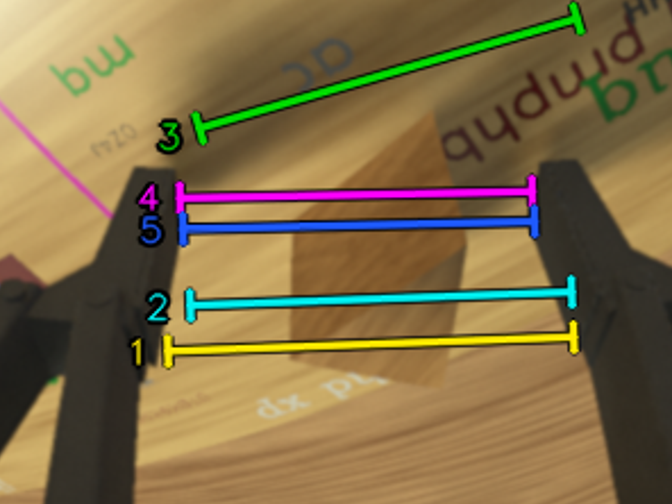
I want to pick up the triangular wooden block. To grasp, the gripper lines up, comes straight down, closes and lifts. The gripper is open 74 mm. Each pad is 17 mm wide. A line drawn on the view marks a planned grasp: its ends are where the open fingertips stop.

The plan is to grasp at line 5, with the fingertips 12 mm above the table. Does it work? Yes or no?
Yes
